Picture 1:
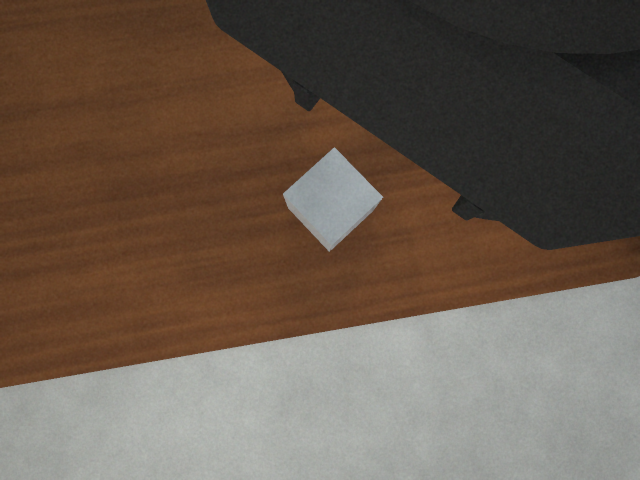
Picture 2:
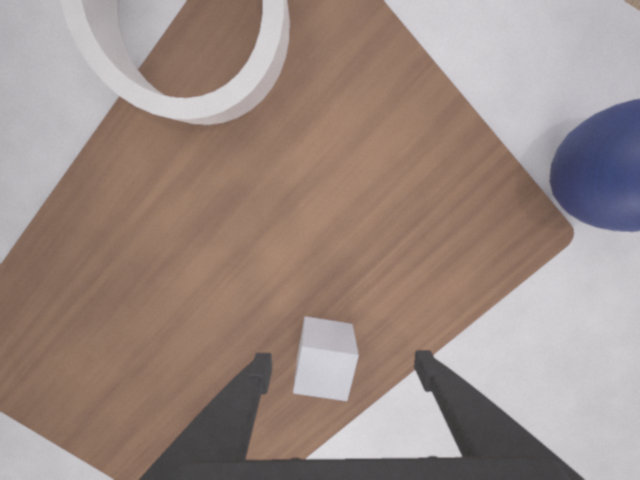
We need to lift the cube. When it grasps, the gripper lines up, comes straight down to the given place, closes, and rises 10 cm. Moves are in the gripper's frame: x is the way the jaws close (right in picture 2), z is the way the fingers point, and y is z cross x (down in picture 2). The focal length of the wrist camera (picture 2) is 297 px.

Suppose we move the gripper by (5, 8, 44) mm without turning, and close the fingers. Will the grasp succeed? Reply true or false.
false
